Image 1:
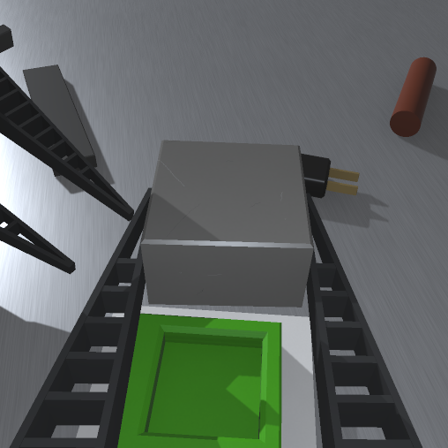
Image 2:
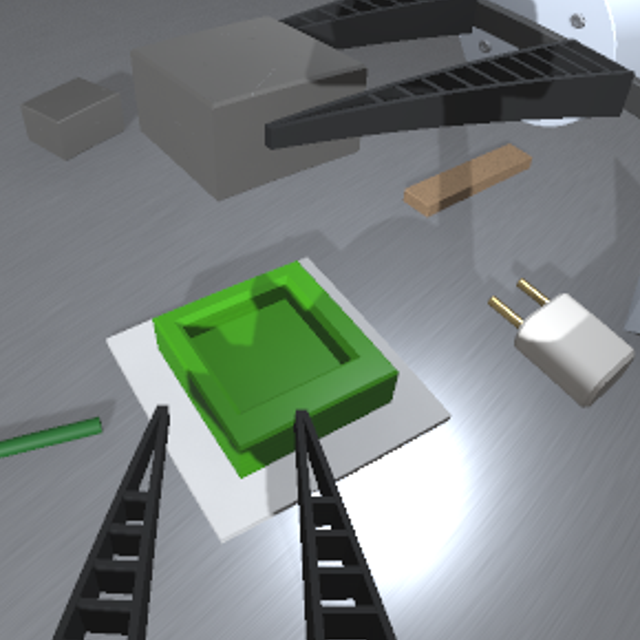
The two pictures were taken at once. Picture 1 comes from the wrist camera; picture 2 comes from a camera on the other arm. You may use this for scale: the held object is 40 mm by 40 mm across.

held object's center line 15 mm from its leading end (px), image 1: (229, 213)
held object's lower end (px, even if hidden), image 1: (227, 250)
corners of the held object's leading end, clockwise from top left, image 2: (144, 133), (267, 94), (354, 153), (218, 201)
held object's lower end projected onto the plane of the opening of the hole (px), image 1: (223, 374)
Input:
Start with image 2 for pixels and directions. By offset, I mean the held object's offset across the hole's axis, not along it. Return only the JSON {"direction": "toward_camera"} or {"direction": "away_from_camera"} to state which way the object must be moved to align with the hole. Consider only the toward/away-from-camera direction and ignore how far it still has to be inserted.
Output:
{"direction": "toward_camera"}
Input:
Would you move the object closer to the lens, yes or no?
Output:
Yes
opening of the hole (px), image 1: (208, 378)
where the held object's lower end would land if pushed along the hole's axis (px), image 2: (250, 329)
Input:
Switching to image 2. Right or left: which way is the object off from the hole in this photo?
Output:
It's off to the left.
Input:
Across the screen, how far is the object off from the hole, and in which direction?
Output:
4.7 mm to the left
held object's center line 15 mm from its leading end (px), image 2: (245, 88)
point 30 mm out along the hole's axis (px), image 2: (265, 269)
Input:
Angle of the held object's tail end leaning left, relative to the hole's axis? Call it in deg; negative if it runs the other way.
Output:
0
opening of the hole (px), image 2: (265, 338)
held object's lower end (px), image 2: (246, 140)
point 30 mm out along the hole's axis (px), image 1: (207, 334)
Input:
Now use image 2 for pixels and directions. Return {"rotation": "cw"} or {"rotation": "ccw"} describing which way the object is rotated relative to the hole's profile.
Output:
{"rotation": "ccw"}
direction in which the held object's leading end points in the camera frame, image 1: [-0.06, 0.74, 0.67]
